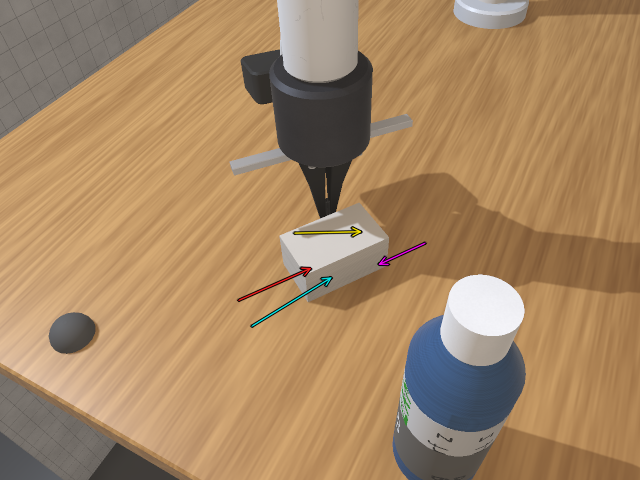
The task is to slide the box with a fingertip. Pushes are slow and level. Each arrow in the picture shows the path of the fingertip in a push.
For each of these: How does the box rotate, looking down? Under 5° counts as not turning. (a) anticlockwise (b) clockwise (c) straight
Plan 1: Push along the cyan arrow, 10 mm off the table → a
